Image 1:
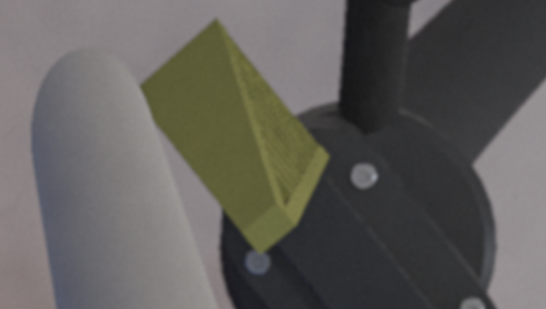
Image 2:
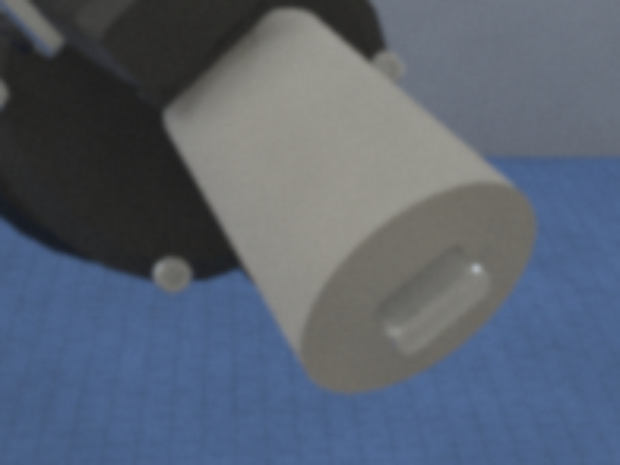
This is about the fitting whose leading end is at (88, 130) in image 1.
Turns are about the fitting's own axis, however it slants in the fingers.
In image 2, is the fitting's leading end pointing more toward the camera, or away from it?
toward

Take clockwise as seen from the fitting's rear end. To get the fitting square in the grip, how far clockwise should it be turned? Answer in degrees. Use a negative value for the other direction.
+5

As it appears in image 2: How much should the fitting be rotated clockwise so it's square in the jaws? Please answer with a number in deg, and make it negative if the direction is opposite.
-5

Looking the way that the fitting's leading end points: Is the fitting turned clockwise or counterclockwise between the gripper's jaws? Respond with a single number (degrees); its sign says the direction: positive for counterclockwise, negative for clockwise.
+5
